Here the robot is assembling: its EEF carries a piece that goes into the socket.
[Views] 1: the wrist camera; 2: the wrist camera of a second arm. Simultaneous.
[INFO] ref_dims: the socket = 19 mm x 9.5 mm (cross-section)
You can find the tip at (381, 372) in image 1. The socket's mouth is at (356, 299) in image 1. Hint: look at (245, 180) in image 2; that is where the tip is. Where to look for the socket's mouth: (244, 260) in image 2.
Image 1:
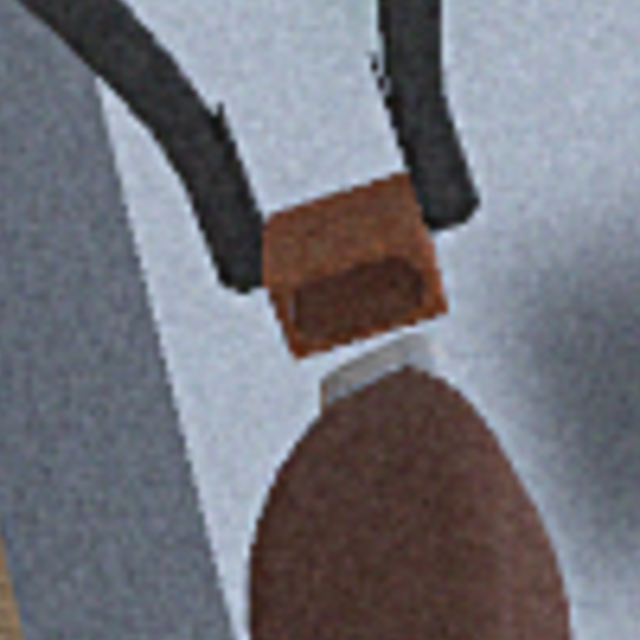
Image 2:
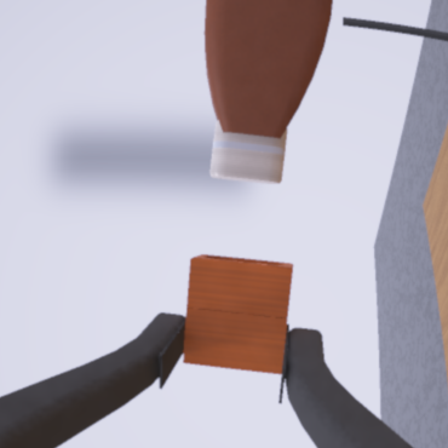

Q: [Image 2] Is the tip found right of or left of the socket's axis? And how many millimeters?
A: left, 1.6 mm
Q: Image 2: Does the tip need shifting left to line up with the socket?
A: no
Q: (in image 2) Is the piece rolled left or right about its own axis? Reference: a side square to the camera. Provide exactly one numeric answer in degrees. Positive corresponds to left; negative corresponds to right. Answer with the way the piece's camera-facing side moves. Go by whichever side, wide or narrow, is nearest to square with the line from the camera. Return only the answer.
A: -3
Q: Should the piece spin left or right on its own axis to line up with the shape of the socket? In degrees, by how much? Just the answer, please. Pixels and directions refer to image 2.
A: left, 10°
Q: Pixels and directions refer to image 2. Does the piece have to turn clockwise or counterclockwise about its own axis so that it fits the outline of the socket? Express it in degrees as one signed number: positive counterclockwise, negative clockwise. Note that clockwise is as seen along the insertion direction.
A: -10
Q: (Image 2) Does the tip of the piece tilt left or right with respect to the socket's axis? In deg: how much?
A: 0°
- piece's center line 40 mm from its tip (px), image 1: (403, 564)
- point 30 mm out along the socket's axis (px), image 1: (366, 410)
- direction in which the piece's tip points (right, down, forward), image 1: [0.01, -0.42, 0.91]
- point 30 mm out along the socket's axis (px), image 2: (258, 129)
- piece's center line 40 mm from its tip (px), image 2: (265, 20)
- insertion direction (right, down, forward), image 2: [-0.11, 0.97, 0.20]
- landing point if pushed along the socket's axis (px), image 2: (237, 258)
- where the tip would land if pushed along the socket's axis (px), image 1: (373, 307)
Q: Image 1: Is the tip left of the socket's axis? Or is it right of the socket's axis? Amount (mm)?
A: right, 2.2 mm
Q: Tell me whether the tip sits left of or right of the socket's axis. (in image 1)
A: right
